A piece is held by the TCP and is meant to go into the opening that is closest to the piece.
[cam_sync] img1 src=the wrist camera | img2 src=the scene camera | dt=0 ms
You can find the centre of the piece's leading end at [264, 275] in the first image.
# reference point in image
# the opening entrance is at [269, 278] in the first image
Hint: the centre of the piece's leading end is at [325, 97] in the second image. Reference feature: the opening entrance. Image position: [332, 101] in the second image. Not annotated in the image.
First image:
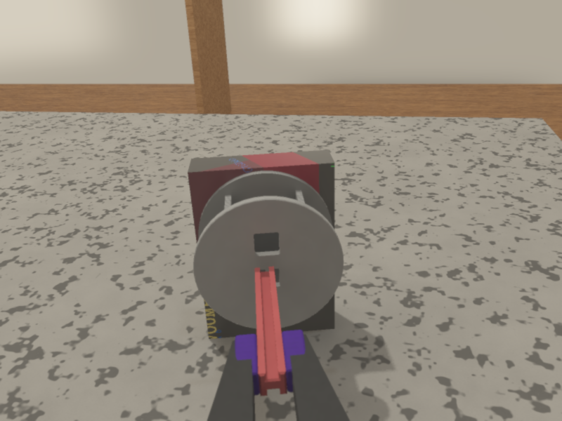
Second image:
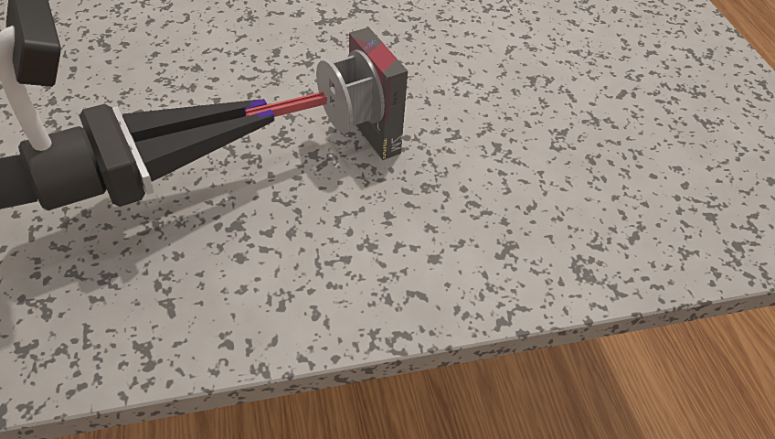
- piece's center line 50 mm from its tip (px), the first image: [269, 335]
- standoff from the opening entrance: 6 mm
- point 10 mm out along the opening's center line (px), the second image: [322, 104]
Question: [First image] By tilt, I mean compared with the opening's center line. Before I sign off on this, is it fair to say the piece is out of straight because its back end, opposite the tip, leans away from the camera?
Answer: No
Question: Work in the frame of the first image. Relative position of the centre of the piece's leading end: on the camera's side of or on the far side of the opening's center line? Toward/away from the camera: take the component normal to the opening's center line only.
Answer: camera's side
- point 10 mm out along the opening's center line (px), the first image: [270, 289]
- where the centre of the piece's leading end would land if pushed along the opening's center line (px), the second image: [331, 95]
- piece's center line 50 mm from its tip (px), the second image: [276, 109]
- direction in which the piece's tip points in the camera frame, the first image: [-0.06, -0.34, 0.94]
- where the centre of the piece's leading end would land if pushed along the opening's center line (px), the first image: [264, 268]
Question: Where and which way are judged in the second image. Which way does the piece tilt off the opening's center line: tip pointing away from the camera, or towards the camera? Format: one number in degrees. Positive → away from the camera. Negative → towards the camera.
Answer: 3
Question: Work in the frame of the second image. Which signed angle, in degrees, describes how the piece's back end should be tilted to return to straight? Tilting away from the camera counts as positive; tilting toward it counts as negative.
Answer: +3°
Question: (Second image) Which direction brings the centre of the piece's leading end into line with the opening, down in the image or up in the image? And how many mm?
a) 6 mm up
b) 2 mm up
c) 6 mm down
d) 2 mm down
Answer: c
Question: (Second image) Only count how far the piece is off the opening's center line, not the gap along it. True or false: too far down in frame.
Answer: False
